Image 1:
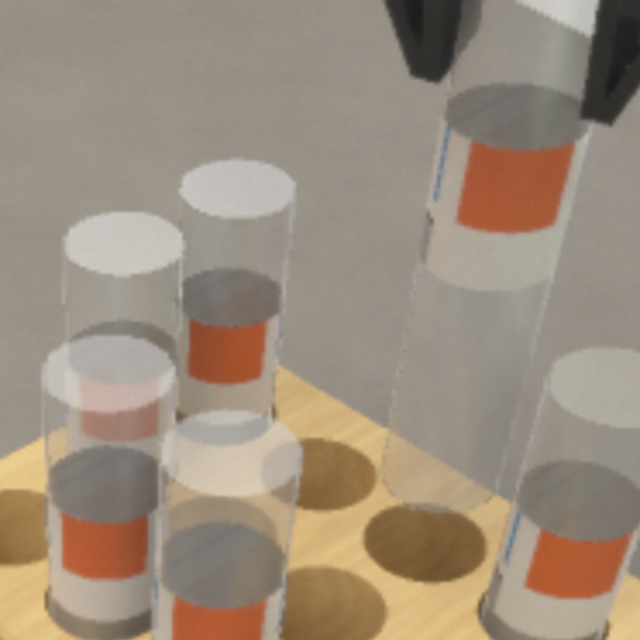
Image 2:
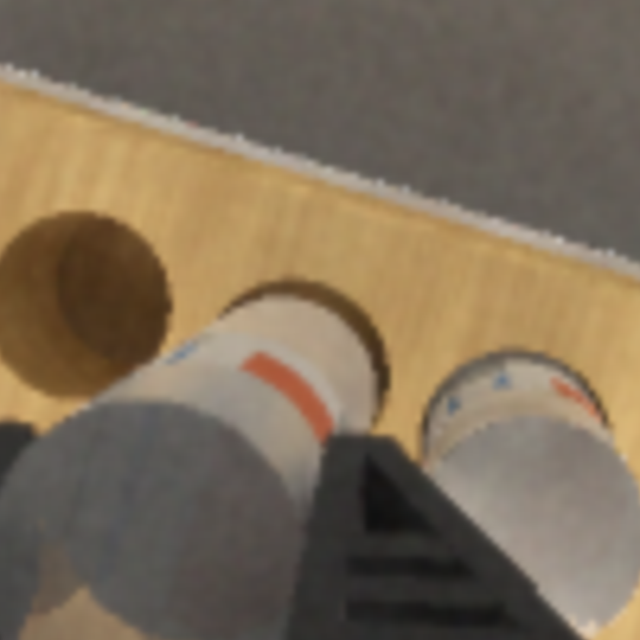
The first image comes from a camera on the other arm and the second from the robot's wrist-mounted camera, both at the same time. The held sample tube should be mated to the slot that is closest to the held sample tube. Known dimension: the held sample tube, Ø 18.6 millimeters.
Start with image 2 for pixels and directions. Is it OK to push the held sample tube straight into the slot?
Yes. It's lined up and straight, so guide it straight in.
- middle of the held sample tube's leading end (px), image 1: (438, 480)
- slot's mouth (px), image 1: (424, 542)
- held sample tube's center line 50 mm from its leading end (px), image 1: (505, 173)
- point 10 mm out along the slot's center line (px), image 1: (435, 493)
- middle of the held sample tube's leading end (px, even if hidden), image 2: (282, 391)
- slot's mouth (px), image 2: (293, 375)
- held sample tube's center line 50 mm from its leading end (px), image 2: (210, 480)
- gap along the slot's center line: 12.6 mm
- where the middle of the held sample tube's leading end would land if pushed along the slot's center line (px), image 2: (293, 375)
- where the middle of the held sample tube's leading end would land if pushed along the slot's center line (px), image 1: (424, 542)
